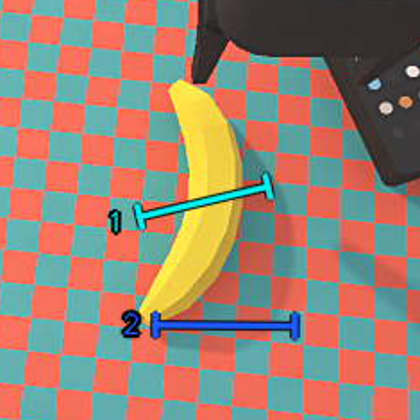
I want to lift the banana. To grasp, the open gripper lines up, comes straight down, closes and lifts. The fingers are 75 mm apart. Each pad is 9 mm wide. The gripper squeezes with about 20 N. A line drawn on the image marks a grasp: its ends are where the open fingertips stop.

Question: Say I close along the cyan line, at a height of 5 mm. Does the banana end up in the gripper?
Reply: Yes.
